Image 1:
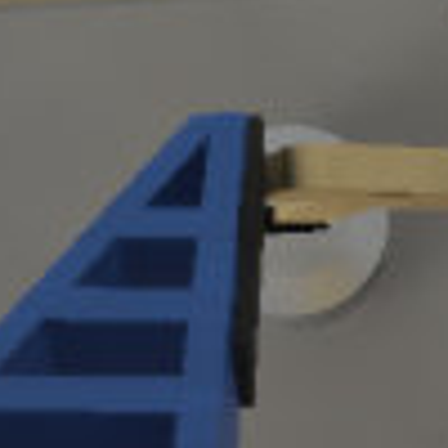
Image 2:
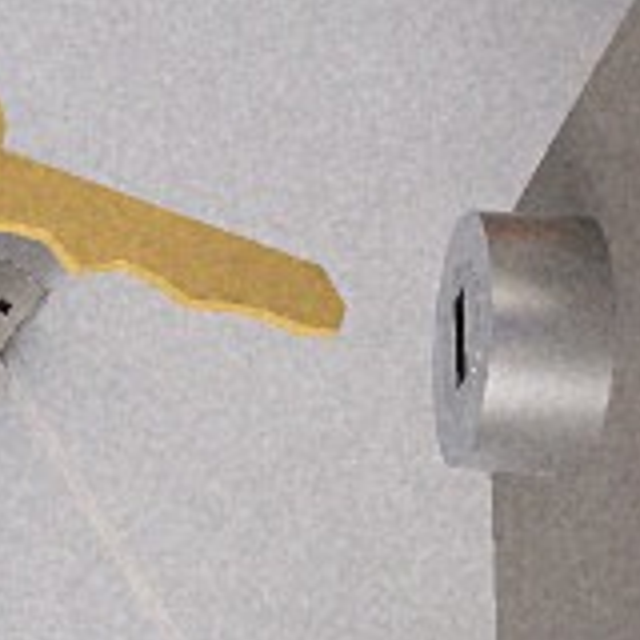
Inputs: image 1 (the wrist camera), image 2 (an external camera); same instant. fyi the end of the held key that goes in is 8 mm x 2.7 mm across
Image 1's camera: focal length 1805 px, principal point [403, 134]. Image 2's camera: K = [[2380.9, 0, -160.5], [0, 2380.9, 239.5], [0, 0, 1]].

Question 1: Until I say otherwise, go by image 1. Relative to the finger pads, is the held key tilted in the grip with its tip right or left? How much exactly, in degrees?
left, 14°
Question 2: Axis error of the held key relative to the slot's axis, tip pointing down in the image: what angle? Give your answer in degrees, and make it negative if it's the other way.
-9
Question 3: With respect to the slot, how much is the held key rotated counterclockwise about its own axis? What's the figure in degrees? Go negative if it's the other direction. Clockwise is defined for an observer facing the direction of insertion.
-4
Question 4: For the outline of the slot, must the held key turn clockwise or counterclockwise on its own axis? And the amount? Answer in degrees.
counterclockwise, 4°
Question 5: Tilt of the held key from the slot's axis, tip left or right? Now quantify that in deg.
left, 14°
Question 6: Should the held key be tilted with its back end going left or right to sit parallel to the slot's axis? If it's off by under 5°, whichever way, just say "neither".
left
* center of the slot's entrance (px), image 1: [291, 219]
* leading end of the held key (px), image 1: [287, 210]
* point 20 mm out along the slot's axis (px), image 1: [282, 177]
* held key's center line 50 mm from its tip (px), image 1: [399, 170]
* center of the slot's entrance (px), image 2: [460, 338]
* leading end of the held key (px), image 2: [337, 323]
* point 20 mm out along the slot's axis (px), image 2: [231, 322]
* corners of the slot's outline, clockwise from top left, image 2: [463, 286], [466, 377], [457, 391], [454, 301]
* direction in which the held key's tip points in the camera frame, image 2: [0.94, 0.34, 0.02]
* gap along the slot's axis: 11.0 mm
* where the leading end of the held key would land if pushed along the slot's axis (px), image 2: [464, 332]
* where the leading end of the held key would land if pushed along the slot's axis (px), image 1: [291, 231]
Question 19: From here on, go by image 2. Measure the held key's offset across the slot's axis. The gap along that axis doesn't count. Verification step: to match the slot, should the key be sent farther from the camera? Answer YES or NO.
YES
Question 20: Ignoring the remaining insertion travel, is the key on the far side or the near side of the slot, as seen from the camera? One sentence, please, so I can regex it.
It is on the near side.
